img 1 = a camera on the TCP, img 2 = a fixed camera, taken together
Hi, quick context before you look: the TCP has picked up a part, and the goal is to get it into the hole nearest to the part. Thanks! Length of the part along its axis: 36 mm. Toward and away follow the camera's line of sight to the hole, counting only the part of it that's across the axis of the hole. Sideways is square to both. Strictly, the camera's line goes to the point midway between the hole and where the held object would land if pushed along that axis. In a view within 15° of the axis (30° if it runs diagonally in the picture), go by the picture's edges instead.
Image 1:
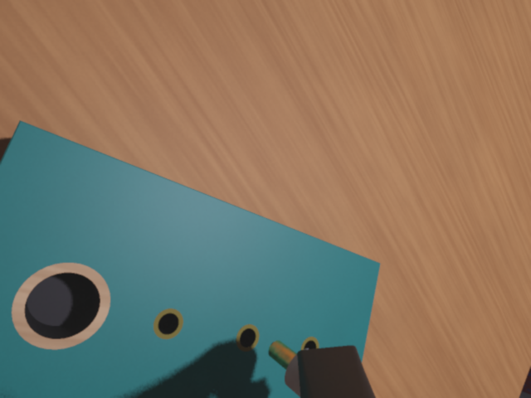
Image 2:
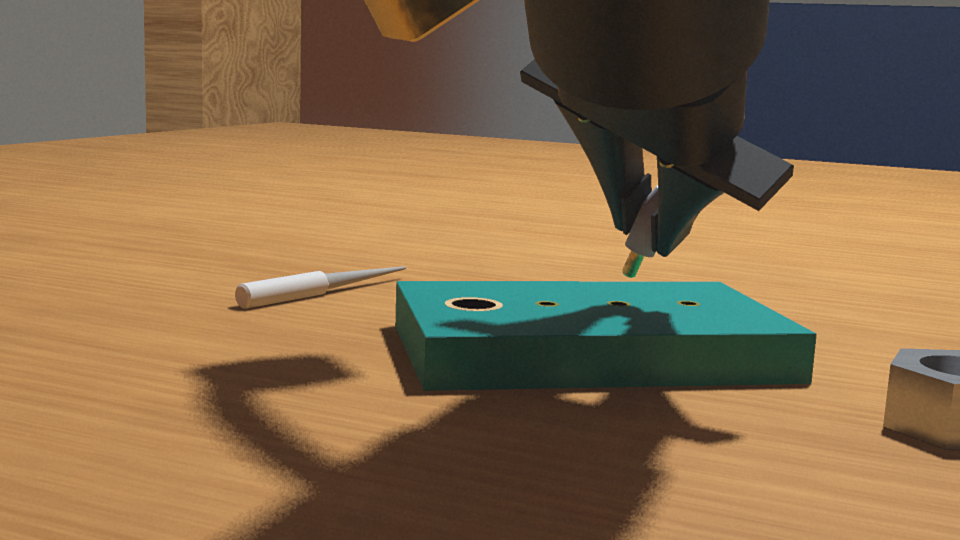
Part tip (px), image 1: (273, 347)
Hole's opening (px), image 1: (247, 337)
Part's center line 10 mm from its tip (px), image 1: (296, 365)
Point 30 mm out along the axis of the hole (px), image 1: (305, 368)
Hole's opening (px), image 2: (618, 303)
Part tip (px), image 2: (627, 275)
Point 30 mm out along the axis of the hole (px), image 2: (624, 224)
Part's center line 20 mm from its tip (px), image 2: (649, 228)
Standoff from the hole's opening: 10.8 mm
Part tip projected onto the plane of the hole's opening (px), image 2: (625, 303)
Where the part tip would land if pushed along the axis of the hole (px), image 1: (255, 337)

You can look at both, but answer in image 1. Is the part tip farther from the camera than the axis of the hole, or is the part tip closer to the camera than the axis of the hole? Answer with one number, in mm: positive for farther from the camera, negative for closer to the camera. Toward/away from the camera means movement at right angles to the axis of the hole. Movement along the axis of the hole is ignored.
+2.7

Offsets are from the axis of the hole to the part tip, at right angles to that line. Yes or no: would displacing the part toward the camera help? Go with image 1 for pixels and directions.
Yes

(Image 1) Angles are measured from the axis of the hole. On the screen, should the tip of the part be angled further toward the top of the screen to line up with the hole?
No

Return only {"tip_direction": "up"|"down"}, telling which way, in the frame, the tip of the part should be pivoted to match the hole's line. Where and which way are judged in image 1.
{"tip_direction": "down"}

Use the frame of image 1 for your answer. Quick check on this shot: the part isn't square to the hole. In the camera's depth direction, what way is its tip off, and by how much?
Toward the camera, 19°

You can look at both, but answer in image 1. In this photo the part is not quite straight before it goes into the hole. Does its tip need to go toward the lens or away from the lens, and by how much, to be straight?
Away from the lens, 19°
